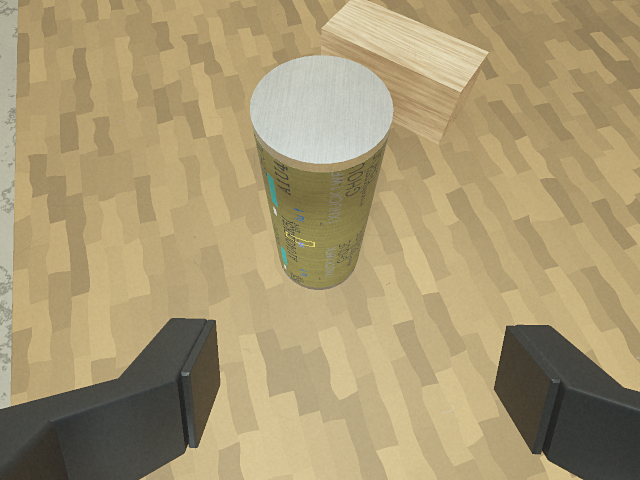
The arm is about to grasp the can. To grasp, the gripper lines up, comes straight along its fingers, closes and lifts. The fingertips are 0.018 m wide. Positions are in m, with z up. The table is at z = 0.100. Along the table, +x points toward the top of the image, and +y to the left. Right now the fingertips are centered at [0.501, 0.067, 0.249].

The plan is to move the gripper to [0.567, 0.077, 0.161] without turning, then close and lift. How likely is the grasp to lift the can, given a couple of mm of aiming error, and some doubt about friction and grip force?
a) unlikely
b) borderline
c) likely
a

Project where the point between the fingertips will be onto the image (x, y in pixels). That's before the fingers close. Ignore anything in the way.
[316, 250]

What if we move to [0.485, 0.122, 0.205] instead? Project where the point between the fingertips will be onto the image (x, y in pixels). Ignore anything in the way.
[172, 430]

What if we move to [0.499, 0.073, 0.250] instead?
[335, 362]

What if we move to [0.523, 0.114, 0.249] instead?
[173, 267]

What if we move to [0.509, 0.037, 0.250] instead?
[481, 319]

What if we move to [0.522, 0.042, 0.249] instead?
[450, 269]

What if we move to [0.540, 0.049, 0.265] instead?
[434, 175]
